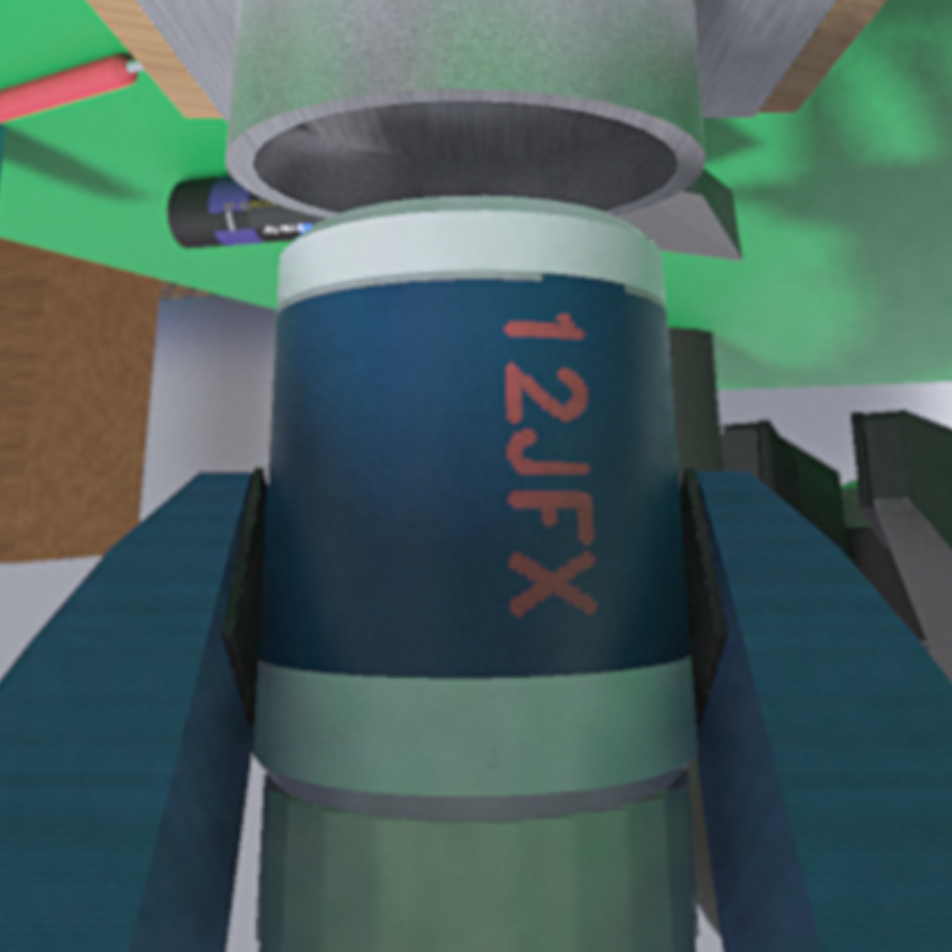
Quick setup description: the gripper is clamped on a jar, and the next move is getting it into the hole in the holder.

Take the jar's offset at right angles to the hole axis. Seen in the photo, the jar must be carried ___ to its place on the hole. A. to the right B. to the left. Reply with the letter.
B
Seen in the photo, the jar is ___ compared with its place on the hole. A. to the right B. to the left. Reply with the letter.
A
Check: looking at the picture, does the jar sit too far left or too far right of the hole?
Too far right
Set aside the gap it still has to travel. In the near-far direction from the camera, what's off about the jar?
It's too near the camera.
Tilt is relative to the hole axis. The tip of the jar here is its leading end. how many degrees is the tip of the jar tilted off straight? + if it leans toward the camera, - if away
-2.4°
